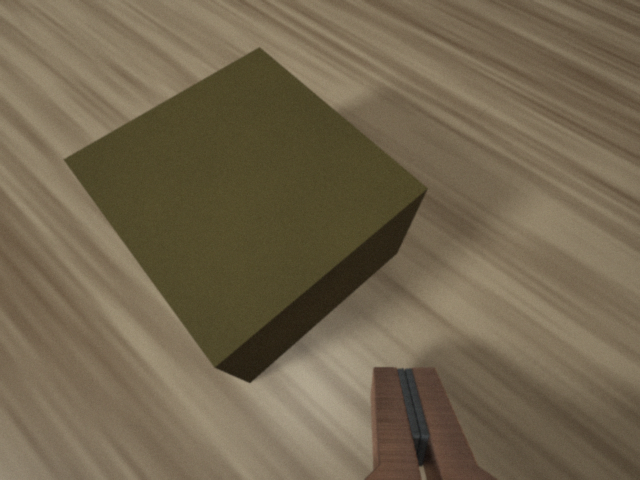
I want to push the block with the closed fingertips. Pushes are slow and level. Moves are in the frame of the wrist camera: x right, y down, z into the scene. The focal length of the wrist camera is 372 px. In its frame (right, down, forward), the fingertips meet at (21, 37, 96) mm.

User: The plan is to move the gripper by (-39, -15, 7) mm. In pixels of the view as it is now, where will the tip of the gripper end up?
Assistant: (254, 318)

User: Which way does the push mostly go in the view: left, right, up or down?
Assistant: left

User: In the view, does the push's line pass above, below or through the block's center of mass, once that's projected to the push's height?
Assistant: Below it

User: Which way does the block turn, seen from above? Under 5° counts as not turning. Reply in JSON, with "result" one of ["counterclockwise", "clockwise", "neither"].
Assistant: {"result": "clockwise"}

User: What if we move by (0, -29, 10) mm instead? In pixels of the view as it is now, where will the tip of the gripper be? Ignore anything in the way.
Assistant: (394, 268)

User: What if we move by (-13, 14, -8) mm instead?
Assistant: (356, 452)

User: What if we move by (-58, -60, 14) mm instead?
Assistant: (195, 162)
